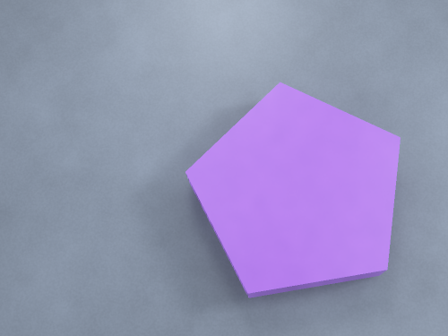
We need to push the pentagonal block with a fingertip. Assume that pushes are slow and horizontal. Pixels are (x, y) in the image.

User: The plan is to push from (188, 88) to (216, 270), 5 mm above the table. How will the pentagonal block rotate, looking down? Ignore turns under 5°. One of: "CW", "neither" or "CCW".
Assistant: CCW
